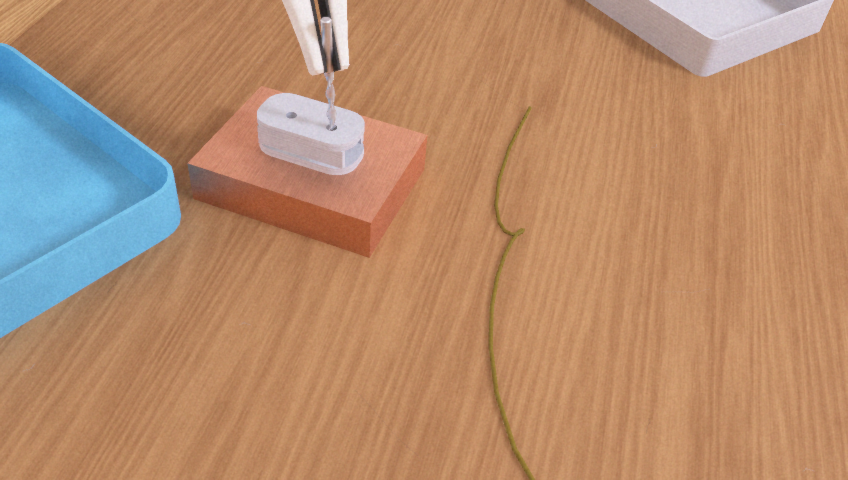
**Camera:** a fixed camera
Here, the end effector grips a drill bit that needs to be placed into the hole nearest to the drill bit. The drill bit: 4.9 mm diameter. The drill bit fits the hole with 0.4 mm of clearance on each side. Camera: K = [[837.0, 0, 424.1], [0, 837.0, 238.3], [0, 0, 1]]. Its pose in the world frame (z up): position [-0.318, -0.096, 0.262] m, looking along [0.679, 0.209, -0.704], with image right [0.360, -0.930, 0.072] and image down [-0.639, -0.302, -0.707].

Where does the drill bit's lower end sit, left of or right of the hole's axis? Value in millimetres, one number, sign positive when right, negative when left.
0
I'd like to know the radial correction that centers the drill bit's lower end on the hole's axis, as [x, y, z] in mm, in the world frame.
[0.4, 0.5, 0.0]
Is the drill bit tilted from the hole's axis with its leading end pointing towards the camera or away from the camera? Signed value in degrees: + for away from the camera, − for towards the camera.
1
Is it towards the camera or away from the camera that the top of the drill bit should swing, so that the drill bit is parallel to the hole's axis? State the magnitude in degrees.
Away, 1 degree
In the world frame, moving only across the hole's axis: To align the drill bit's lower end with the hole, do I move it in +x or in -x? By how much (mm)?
0 mm
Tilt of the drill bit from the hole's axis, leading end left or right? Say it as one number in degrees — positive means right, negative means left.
2
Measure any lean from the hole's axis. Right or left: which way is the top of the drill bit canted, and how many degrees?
Left, 2 degrees
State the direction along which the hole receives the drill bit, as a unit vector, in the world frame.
[0.00, 0.00, -1.00]
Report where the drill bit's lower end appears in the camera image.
[332, 127]
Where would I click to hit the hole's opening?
[331, 127]
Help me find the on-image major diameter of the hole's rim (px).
11 px
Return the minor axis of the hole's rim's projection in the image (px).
7 px
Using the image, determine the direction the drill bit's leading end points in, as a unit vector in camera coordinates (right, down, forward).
[-0.03, 0.70, 0.72]
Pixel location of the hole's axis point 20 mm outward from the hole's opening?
[331, 94]
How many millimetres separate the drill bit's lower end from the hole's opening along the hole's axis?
0 mm
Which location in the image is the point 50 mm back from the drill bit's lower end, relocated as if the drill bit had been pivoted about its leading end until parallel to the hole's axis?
[331, 40]
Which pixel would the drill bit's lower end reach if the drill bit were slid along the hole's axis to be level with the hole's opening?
[332, 128]
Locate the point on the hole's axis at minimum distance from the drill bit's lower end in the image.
[331, 127]
